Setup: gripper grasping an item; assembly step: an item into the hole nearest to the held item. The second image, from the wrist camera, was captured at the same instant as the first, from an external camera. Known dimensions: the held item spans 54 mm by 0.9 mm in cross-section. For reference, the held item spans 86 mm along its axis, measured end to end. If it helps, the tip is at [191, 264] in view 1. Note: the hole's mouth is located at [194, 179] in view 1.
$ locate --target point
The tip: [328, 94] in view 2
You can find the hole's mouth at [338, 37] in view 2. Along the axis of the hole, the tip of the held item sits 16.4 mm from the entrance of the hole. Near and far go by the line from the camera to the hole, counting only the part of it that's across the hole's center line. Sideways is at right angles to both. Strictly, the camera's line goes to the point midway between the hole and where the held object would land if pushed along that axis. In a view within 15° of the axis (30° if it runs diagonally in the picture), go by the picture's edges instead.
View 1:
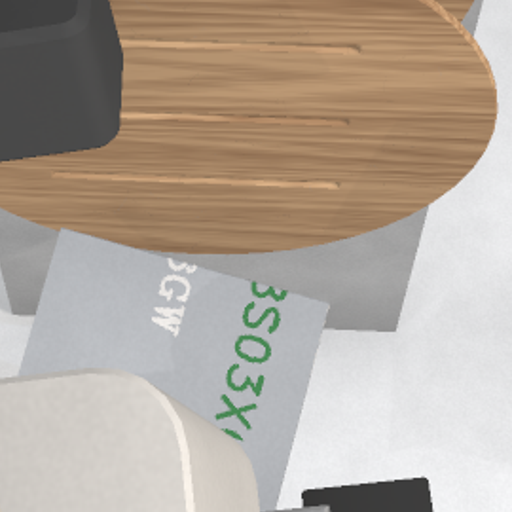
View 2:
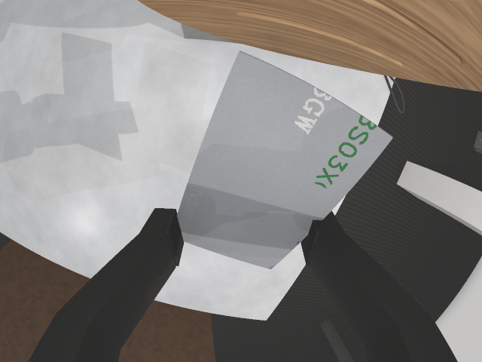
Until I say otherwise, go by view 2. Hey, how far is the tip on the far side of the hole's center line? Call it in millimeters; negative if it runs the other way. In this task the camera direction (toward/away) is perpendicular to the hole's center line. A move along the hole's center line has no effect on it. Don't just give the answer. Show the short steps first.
View 2: tip at [328, 94], hole at [338, 37]
View 1: tip at [191, 264], hole at [194, 179]
Let g be the gap along the axis, d the offset away from view 2's camera, and s the offset to the right in view 2
s ≈ -1.4 mm
In view 2 it looks 16.3 mm out along the axis: 0.94 g + 0.35 d = 16.3
In view 1 it looks 0.3 mm across the axis (right is positive): 0.53 d + 0.84 s = 0.3
Solving: g = 16.3 mm, d = 2.8 mm
Answer: 2.8
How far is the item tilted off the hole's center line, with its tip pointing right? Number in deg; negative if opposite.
24
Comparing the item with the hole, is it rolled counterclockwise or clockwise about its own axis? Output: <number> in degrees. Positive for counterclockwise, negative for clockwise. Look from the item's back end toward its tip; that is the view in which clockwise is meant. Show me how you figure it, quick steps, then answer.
Across its tip, its midline runs from [244, 52] to [390, 134]
Matched to the hole, that would run from [244, 55] to [384, 128]
So it's rolled about 10° counterclockwise
Answer: 10
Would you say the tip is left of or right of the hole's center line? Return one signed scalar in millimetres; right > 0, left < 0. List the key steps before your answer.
Tip at [328, 94], hole at [338, 37]
Gap along the axis ≈ 16.4 mm
Pushed straight in, it lands at [333, 40]
Its miss has a component of 5.0 px left
Scale that way ≈ 3.55 px/mm
Offset = 5.0 / 3.55 = 1.4 mm
Answer: -1.4
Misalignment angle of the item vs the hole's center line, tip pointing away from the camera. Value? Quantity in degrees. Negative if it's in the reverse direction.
-14
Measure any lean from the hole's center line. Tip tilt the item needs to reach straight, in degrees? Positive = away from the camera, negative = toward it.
+14°
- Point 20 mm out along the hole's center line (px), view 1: [189, 274]
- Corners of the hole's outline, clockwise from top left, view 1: [59, 172], [330, 183], [330, 186], [60, 175]
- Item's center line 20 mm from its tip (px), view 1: [162, 368]
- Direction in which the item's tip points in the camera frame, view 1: [0.27, -0.95, 0.14]
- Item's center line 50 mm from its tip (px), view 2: [253, 209]
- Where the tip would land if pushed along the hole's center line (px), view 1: [195, 187]
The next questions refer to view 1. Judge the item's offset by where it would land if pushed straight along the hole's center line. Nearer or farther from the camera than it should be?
farther
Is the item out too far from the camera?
Yes
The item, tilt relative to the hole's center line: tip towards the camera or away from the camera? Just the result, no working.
Towards
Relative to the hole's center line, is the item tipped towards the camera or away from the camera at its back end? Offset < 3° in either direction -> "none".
Away
